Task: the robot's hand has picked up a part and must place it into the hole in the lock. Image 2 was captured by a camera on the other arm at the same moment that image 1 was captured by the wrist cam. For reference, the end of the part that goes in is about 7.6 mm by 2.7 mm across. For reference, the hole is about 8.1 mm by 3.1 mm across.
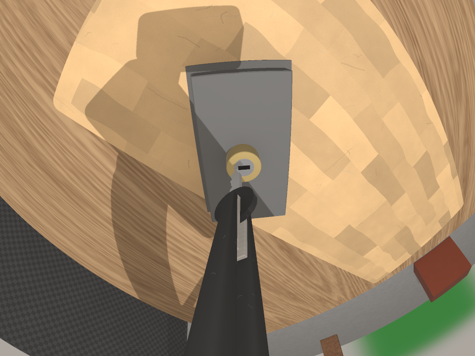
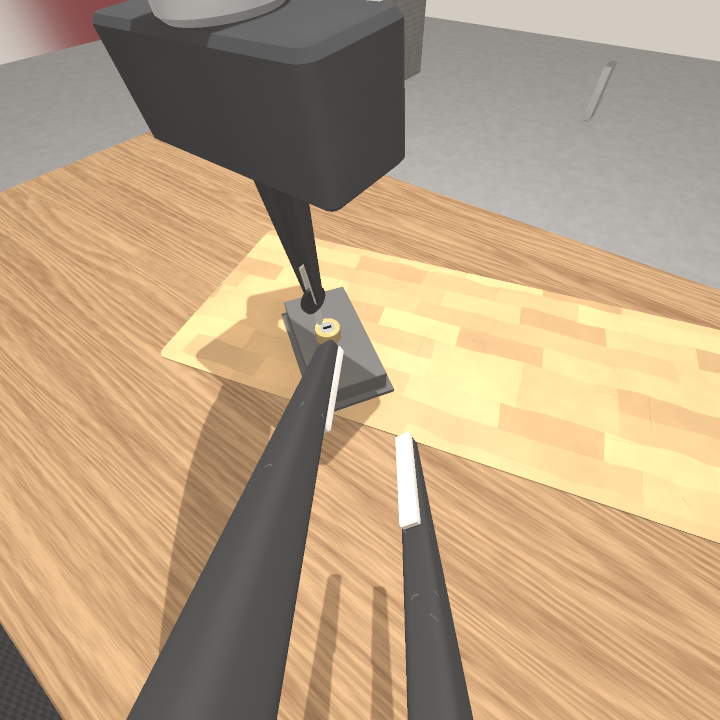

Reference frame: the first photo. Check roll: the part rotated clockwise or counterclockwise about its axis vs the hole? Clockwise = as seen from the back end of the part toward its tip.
Counterclockwise
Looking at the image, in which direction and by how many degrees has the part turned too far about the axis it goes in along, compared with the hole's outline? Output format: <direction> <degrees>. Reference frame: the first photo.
counterclockwise 30
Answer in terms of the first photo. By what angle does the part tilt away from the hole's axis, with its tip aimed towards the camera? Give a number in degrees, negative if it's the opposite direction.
1
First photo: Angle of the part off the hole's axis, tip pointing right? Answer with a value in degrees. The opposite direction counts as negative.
4
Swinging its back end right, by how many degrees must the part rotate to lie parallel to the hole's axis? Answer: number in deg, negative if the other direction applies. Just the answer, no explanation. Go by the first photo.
4
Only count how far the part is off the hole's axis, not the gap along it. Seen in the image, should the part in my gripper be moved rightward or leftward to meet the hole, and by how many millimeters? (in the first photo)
Rightward, 6 mm
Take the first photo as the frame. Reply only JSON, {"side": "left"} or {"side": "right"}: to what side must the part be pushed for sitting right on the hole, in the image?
{"side": "right"}
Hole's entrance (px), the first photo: (244, 167)
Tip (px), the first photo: (235, 174)
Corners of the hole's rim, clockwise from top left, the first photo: (238, 166), (250, 165), (250, 169), (238, 170)
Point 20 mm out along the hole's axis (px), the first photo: (247, 184)
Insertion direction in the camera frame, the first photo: [-0.06, -0.54, 0.84]
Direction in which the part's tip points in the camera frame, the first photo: [0.00, -0.56, 0.83]
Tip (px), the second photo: (319, 324)
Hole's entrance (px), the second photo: (327, 327)
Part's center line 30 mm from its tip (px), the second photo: (313, 301)
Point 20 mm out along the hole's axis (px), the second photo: (324, 312)
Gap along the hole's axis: 7 mm
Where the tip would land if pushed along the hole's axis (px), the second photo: (320, 329)
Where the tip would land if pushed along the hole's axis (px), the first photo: (234, 168)
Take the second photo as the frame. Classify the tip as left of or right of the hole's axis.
Left
